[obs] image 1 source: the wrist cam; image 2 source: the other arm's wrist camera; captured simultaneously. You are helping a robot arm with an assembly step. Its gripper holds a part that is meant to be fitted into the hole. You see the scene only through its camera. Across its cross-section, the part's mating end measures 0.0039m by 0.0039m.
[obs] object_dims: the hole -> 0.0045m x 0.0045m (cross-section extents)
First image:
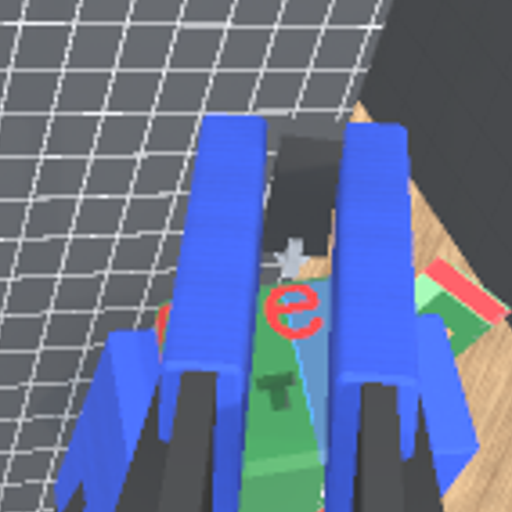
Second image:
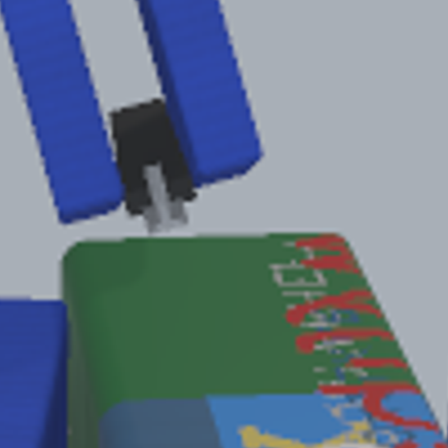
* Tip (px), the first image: (290, 267)
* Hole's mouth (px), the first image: (278, 391)
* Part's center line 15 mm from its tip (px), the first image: (303, 189)
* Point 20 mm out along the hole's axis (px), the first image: (287, 306)
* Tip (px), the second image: (165, 217)
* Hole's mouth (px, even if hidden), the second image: (205, 329)
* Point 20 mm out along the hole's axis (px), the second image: (170, 226)
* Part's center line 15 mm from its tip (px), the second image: (148, 153)
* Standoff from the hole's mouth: 25 mm
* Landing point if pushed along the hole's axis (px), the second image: (209, 347)
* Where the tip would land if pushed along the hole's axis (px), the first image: (278, 378)
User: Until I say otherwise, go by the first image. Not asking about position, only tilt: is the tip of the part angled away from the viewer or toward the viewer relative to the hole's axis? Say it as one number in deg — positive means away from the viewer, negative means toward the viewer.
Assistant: -1
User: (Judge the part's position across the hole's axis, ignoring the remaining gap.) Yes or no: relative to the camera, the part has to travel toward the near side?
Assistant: Yes
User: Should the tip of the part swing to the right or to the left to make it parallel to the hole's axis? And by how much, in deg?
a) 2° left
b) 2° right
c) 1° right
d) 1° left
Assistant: b
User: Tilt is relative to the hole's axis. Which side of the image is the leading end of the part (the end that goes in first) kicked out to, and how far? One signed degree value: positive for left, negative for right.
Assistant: 2°
